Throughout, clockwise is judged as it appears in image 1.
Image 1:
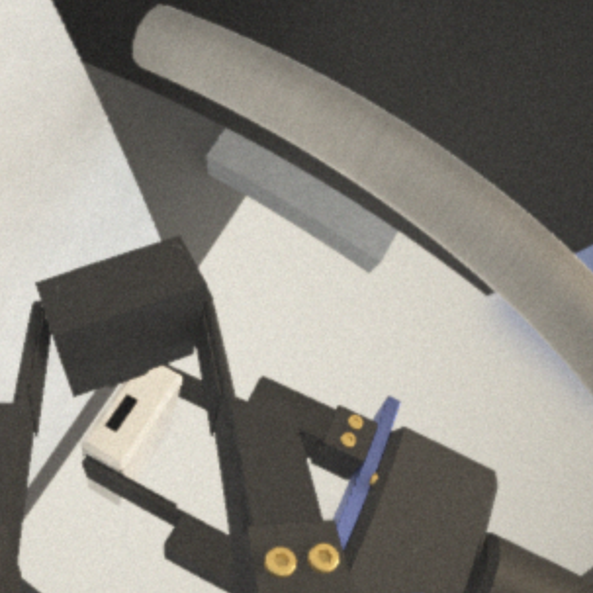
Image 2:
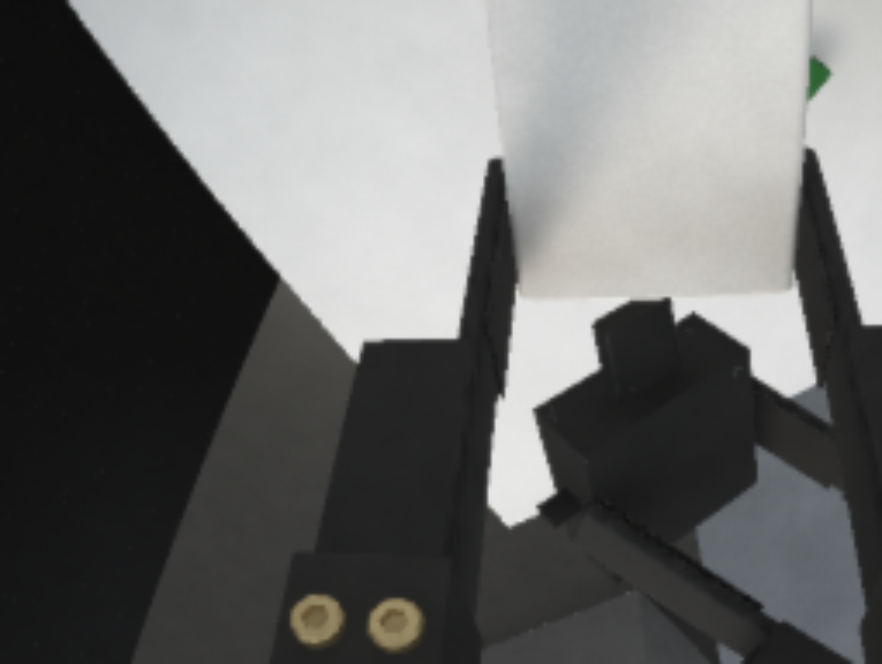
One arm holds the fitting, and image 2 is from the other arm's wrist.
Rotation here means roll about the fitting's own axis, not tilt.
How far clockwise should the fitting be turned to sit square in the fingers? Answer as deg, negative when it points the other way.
+20

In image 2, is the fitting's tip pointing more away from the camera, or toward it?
toward
